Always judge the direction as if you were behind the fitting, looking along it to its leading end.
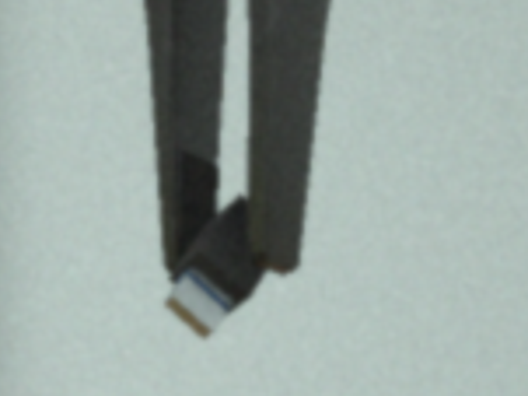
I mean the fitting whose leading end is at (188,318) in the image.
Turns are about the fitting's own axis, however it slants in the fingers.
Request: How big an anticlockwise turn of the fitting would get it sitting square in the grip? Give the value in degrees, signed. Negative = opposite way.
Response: +27
